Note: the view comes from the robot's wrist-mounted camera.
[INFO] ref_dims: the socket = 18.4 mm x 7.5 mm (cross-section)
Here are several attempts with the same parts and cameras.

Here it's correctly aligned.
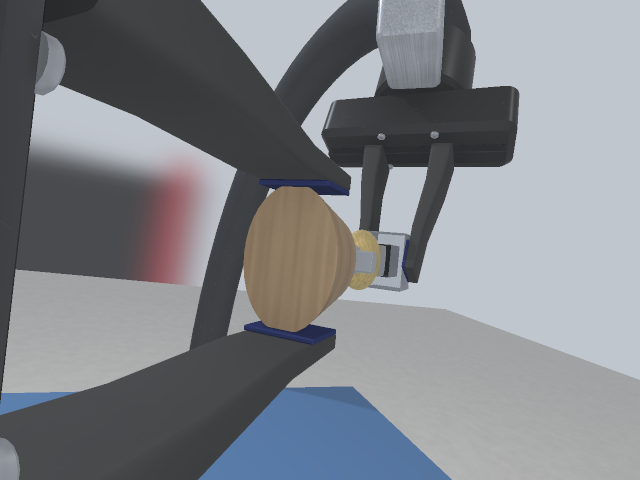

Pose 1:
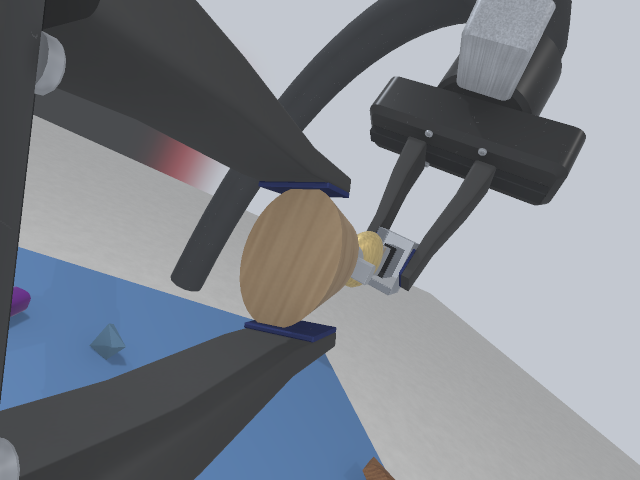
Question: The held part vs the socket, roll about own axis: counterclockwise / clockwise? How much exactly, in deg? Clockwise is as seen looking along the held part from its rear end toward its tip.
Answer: 0°
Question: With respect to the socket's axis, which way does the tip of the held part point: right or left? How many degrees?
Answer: 0°
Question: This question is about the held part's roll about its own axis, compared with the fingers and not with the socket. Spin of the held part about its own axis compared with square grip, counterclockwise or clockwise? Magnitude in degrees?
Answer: Clockwise, 21°
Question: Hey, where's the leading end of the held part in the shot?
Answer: (382, 259)
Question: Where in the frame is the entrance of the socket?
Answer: (383, 260)
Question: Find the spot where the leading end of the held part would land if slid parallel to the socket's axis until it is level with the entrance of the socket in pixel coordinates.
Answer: (382, 259)
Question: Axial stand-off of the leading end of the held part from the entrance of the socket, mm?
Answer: Hard to tell when looking along the axis: roughly 0 to 14 mm. A side view would settle it.

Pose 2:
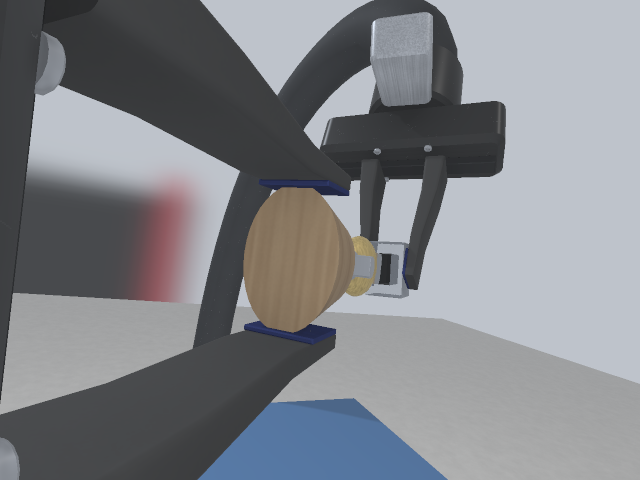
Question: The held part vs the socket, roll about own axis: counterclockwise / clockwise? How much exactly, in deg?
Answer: Clockwise, 2°
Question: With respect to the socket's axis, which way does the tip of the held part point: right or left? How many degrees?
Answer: Left, 1°
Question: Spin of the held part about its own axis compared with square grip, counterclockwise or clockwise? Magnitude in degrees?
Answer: 0°
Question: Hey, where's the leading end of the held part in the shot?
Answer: (377, 268)
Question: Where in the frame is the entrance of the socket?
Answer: (384, 269)
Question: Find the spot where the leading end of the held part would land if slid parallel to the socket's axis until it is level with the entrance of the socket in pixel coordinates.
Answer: (382, 268)
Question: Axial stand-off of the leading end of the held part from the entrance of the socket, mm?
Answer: Hard to tell when looking along the axis: roughly 2 to 25 mm. A side view would settle it.
